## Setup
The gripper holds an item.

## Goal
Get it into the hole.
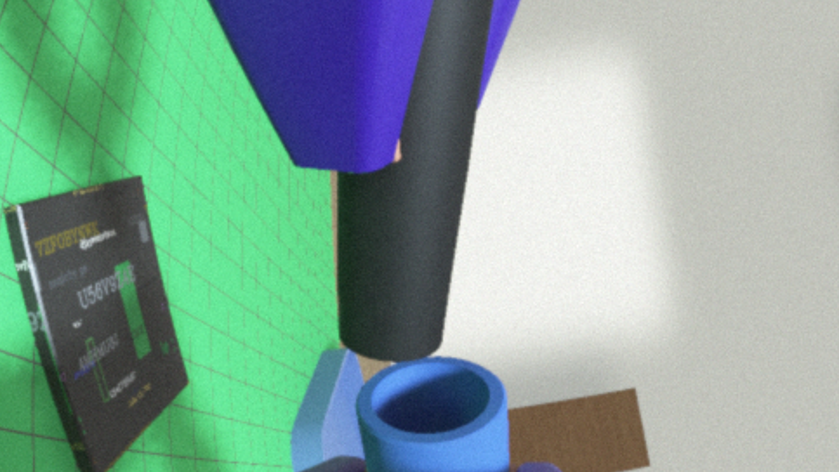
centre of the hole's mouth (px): (430, 396)
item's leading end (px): (390, 335)
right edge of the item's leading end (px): (442, 337)
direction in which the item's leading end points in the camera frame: [-0.14, 0.95, 0.28]
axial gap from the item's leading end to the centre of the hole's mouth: 7.9 mm
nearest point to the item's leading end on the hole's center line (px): (425, 342)
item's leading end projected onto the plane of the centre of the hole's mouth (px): (397, 388)
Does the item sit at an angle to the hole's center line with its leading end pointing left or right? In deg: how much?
left, 9°
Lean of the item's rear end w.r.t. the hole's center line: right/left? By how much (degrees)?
right, 9°
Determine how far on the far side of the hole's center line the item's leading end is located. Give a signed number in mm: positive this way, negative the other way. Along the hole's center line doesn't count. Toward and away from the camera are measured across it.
2.3
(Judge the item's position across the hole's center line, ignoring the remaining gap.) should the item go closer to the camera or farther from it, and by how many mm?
closer to the camera, 2.3 mm
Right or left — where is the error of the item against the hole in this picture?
Left
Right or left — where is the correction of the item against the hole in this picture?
Right
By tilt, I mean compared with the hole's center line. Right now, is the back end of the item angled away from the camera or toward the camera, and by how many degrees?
Away from the camera, 2 degrees
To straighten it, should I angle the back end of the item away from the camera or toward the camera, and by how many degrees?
Toward the camera, 2 degrees
